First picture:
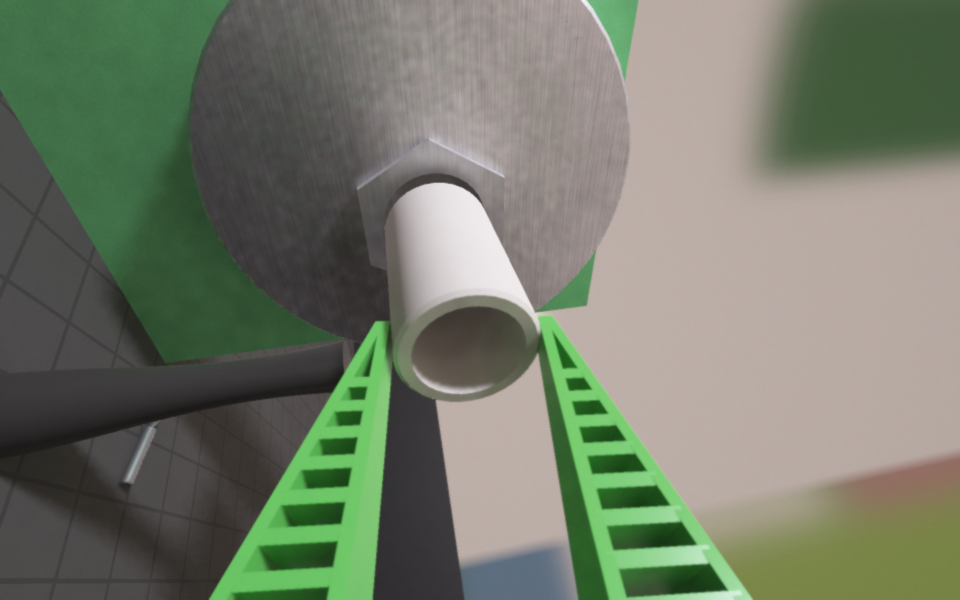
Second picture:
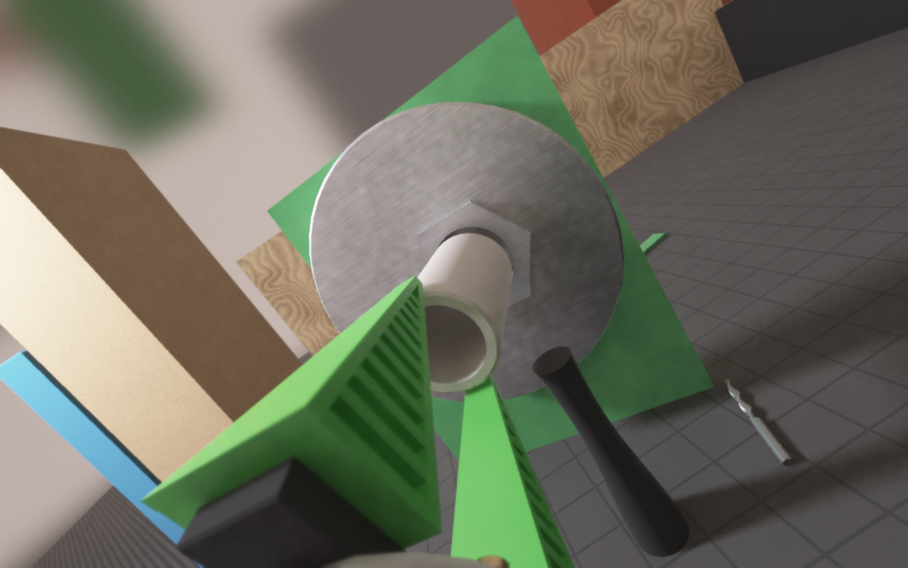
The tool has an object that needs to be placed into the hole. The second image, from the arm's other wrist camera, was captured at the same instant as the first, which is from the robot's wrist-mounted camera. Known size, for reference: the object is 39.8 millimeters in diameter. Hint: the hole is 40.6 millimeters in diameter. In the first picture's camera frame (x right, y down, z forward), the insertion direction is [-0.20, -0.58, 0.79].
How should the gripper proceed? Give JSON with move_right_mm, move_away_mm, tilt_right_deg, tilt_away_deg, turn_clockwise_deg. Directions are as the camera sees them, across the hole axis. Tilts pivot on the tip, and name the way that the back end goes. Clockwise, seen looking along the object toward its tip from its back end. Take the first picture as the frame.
{"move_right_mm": 0.3, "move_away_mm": 0.2, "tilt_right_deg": 0, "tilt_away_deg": 0, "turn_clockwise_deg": 0}
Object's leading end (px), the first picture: (437, 232)
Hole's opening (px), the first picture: (435, 222)
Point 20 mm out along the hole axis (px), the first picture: (442, 247)
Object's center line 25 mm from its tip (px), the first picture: (446, 266)
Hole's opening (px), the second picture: (473, 265)
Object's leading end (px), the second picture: (471, 272)
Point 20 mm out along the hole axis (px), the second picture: (467, 280)
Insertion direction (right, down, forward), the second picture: [0.18, -0.39, 0.90]
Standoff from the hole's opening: 8.8 mm
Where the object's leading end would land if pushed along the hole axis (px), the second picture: (473, 266)
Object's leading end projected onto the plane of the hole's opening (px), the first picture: (434, 222)
